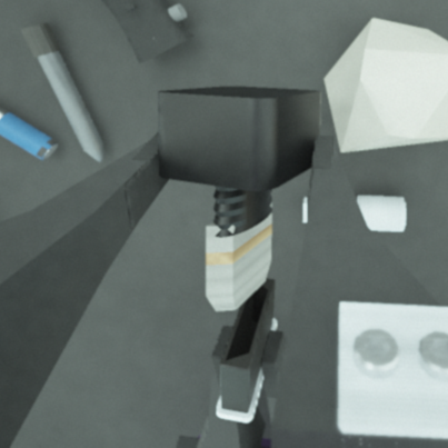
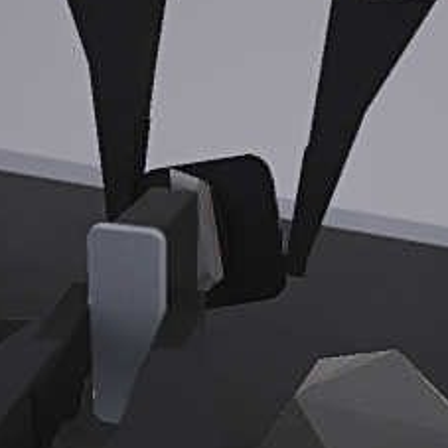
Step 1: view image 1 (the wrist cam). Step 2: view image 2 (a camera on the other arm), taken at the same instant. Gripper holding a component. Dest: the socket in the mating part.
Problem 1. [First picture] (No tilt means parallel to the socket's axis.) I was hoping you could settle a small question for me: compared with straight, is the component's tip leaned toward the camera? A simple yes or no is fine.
Yes
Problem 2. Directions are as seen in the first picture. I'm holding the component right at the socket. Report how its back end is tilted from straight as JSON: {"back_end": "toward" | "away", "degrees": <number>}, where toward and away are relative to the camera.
{"back_end": "away", "degrees": 23}
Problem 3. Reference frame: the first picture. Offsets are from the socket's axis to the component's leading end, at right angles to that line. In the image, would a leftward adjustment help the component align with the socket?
No
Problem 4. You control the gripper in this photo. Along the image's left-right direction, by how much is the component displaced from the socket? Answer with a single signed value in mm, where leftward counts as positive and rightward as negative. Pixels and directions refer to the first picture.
+2 mm
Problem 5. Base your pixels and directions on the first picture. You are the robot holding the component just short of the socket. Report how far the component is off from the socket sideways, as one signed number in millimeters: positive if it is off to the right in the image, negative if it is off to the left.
-2 mm
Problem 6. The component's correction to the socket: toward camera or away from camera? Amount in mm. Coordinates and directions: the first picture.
Away from camera, 2 mm.
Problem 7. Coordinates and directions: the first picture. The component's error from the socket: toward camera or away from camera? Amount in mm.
Toward camera, 2 mm.
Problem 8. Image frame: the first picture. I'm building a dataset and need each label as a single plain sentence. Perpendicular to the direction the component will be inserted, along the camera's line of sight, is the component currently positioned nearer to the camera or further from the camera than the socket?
It is positioned nearer to the camera.
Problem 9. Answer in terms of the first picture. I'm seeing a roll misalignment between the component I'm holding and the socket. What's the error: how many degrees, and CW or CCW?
14° CW
